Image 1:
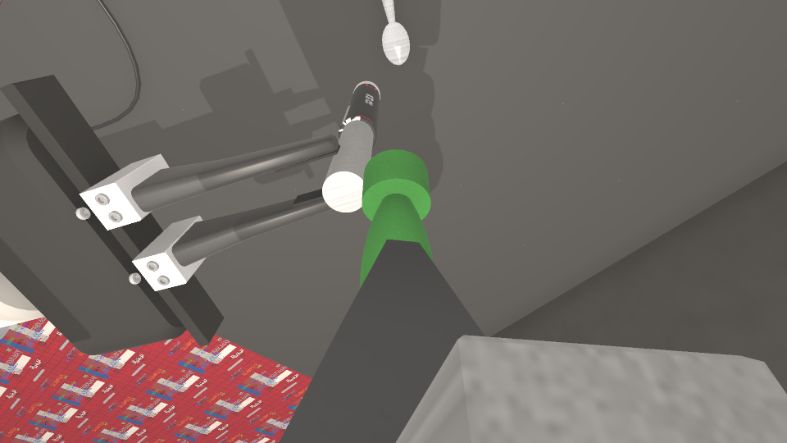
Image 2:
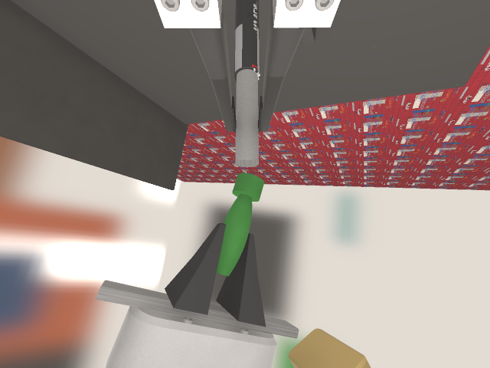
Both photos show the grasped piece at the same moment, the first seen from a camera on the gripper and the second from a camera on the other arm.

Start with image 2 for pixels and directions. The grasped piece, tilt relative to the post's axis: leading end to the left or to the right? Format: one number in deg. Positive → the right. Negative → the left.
+16
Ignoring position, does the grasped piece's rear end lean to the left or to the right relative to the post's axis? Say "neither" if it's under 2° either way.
Left
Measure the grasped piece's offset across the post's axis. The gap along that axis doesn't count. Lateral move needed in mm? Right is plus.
-3 mm
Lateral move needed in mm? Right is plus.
-3 mm
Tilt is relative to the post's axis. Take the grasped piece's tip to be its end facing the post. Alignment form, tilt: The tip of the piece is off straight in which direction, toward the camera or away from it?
The tip is off straight by 6° away from the camera.
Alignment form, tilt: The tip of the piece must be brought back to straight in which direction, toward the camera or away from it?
The tip must be brought back 6° toward the camera.
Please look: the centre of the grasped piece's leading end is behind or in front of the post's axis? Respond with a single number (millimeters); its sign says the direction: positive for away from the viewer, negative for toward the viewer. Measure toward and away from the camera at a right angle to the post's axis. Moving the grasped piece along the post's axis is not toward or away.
+19
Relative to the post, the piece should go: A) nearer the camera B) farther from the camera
A
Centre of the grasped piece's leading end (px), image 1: (395, 175)
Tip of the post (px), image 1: (344, 192)
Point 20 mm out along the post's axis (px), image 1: (338, 221)
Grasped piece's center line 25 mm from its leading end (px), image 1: (396, 233)
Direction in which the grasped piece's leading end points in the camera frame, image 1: [0.00, -0.72, 0.70]
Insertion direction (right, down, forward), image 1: [-0.01, -0.48, 0.88]
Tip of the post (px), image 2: (247, 163)
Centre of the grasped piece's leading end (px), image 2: (251, 179)
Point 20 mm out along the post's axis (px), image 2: (247, 193)
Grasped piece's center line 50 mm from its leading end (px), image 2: (230, 246)
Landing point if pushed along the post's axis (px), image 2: (250, 172)
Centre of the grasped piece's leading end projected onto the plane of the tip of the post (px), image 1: (395, 168)
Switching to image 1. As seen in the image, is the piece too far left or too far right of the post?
Too far right
